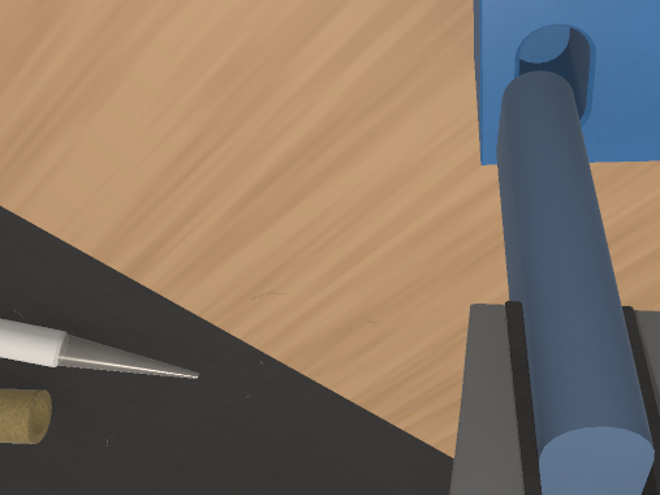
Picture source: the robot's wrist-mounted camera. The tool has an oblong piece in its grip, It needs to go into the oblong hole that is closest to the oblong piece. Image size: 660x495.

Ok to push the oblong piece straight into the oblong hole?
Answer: No. Turn the oblong piece 5° counterclockwise, as seen from its tail end. Shift the oblong piece 4.5 mm right. Then guide it straight in.

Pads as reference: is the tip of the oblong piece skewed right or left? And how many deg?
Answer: 0°

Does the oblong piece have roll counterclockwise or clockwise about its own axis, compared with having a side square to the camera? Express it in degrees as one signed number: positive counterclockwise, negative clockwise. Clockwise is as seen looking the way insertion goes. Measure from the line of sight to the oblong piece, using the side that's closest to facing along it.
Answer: -13
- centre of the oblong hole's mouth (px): (553, 84)
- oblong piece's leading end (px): (533, 126)
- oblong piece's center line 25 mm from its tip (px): (550, 235)
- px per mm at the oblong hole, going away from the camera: 4.7
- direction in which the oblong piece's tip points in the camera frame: [0.05, -0.60, 0.80]

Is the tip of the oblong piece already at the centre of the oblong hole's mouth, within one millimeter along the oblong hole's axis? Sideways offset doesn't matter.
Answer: no
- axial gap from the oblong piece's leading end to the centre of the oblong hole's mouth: 10.5 mm
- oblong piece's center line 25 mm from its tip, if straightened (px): (550, 235)
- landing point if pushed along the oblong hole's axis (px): (528, 89)
